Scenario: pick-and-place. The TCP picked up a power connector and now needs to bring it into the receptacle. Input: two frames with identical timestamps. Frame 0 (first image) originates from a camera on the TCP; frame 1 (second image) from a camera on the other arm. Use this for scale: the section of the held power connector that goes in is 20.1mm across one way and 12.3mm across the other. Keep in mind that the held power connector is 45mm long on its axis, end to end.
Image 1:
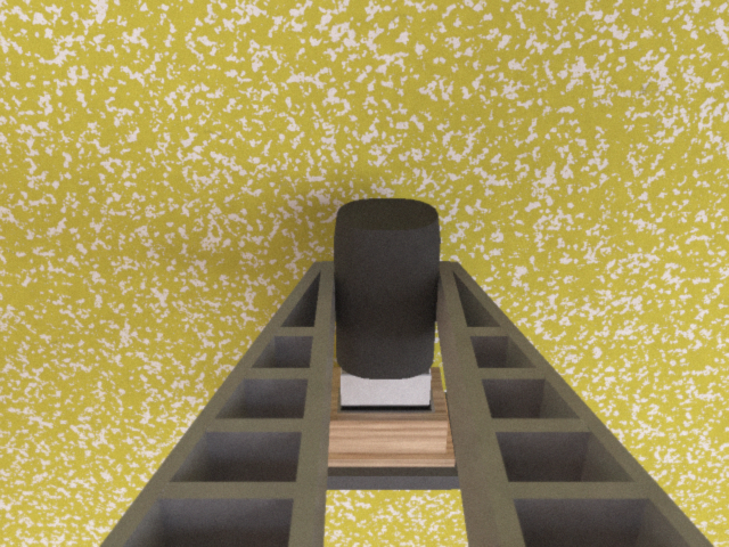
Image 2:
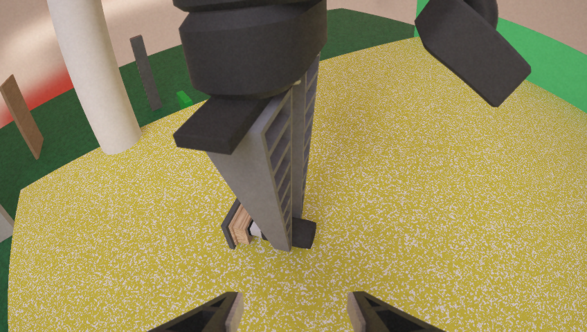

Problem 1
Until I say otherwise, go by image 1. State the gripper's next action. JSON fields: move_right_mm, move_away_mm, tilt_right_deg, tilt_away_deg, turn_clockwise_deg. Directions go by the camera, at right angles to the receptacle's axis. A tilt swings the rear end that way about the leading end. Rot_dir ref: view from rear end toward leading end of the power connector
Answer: {"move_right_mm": 0.2, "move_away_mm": 0.2, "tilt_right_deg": 0, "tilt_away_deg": 0, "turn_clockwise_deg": 0}
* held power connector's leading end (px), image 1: (384, 388)
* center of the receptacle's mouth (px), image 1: (385, 392)
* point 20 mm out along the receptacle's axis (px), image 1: (386, 322)
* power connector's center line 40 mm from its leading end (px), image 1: (387, 236)
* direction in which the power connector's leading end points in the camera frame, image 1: [0.00, 0.87, 0.49]
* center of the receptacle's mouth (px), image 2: (254, 223)
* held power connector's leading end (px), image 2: (255, 223)
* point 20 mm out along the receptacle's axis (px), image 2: (278, 229)
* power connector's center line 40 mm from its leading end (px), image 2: (306, 234)
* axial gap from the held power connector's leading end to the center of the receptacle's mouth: 1.5 mm
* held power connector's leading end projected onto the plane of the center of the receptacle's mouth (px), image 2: (254, 223)
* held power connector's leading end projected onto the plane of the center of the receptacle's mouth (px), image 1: (384, 393)
